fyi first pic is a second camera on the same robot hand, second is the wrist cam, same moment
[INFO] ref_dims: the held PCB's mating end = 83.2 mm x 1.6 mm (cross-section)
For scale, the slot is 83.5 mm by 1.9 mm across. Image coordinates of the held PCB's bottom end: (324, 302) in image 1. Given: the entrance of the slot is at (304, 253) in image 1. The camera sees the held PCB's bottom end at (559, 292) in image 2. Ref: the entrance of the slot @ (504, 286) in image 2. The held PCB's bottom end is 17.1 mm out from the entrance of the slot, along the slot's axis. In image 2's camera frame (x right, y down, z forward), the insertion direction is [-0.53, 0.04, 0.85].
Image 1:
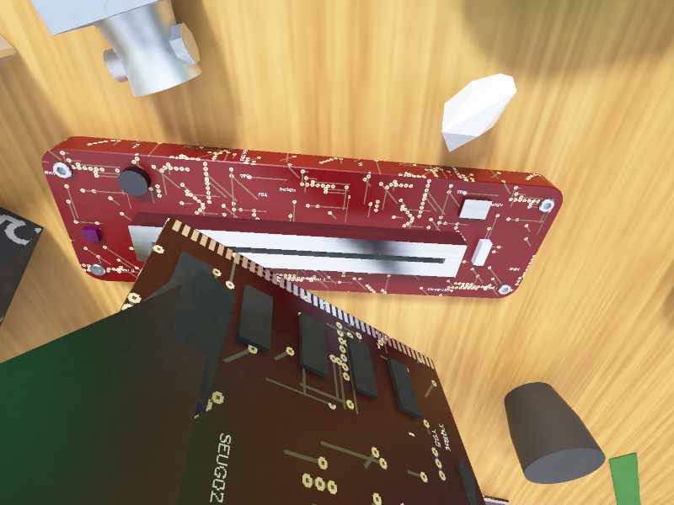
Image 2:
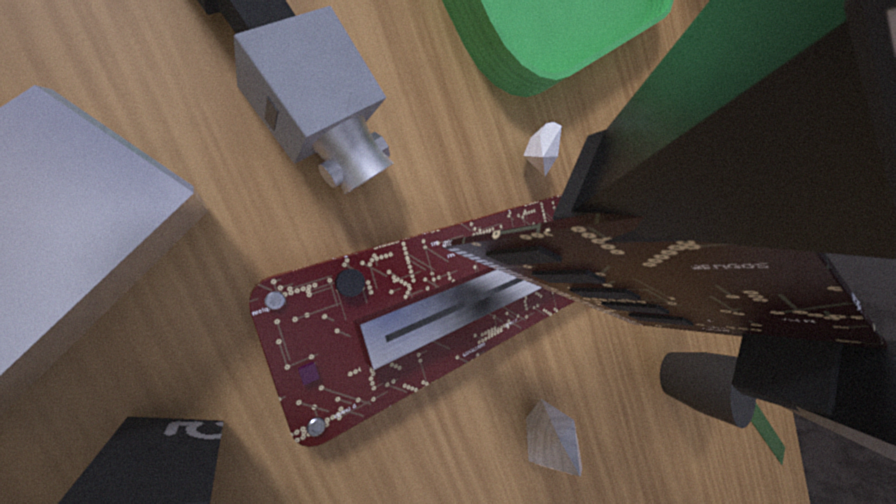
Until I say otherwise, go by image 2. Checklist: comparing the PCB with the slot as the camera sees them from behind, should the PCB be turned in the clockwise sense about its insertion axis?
No
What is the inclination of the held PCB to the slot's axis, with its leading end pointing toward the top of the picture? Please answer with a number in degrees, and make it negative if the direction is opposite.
-2.5
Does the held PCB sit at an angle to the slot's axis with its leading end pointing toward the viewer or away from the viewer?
toward
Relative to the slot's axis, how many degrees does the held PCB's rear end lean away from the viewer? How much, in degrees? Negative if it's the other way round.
+1.9
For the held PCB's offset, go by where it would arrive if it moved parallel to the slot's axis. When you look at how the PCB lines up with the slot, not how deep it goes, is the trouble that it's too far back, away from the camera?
Yes
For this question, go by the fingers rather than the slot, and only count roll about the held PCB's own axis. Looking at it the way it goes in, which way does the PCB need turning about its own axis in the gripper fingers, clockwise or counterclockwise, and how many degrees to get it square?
12.1° clockwise
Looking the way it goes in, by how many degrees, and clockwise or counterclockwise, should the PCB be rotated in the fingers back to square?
It should be rotated 12.1° clockwise back to square.
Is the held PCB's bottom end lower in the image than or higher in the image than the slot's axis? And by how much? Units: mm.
lower, 0.2 mm
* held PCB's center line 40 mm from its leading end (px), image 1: (340, 465)
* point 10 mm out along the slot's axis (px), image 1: (303, 275)
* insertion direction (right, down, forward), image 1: [-0.05, -0.60, 0.80]
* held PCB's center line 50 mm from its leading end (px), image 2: (812, 301)
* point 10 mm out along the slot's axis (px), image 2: (526, 288)
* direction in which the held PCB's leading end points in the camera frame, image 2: [-0.56, 0.08, 0.83]
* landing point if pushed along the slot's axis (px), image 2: (518, 288)
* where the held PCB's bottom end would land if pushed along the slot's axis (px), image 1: (322, 261)
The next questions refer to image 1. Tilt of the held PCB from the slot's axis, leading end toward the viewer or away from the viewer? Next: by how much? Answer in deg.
away, 1.3°
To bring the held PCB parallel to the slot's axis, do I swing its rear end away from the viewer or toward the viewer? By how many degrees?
away, 1.3°
